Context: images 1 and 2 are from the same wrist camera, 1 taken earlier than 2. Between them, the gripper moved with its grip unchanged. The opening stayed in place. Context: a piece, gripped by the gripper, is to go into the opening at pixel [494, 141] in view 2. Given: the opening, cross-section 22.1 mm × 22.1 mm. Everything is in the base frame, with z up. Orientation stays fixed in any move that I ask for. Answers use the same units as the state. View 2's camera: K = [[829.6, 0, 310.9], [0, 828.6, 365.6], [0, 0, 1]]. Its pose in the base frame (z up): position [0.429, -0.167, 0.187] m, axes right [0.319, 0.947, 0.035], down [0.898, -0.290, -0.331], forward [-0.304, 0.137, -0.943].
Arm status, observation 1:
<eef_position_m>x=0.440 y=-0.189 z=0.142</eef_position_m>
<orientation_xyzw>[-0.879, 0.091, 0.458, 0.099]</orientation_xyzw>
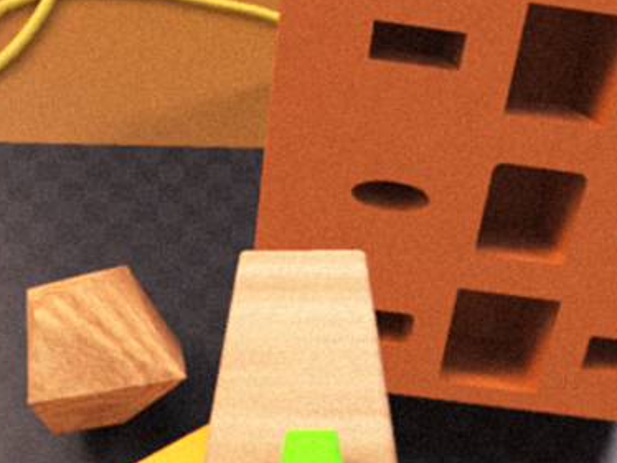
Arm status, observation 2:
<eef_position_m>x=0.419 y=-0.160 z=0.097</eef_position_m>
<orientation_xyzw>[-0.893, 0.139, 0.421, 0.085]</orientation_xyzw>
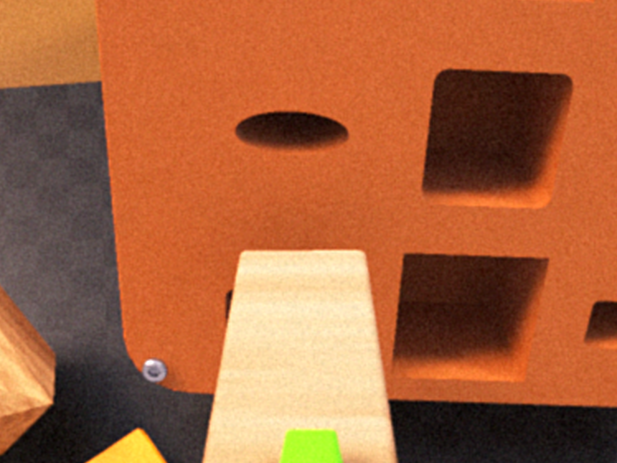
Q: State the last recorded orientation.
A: [-0.893, 0.139, 0.421, 0.085]

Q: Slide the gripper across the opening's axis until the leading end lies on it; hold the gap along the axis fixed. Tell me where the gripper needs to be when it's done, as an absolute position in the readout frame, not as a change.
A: x=0.415 y=-0.126 z=0.116
